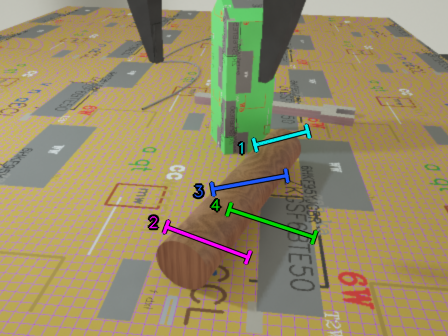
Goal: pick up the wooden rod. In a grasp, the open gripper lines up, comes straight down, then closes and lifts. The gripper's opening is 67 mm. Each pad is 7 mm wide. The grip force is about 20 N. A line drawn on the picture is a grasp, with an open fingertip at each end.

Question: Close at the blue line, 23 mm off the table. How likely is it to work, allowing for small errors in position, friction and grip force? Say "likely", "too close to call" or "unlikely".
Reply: unlikely
